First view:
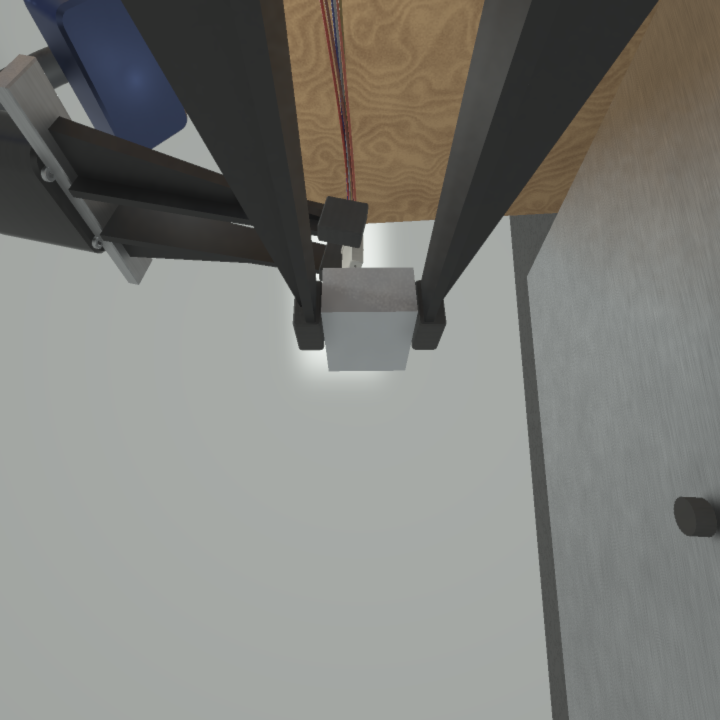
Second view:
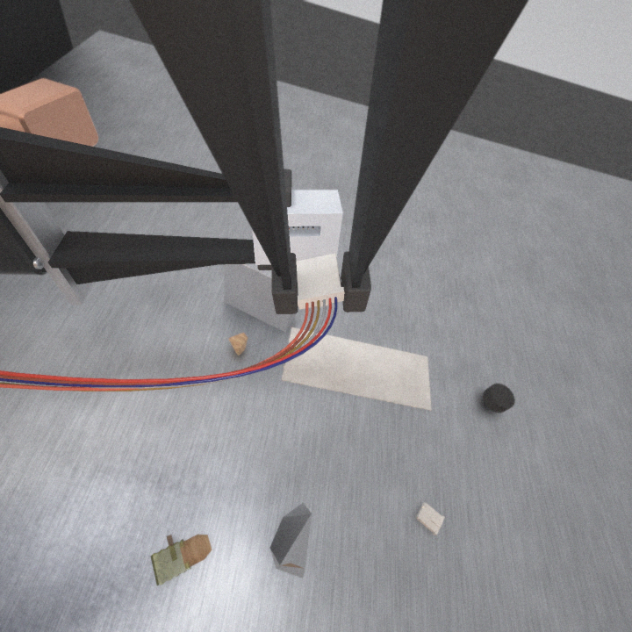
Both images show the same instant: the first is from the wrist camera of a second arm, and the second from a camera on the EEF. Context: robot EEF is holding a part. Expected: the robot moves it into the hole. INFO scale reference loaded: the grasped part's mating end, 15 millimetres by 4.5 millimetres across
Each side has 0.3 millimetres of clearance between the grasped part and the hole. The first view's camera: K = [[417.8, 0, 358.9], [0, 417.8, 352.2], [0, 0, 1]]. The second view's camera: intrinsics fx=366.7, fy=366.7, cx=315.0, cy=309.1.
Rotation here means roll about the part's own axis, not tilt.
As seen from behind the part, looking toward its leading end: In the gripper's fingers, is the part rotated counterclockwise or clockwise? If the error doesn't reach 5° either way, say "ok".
counterclockwise
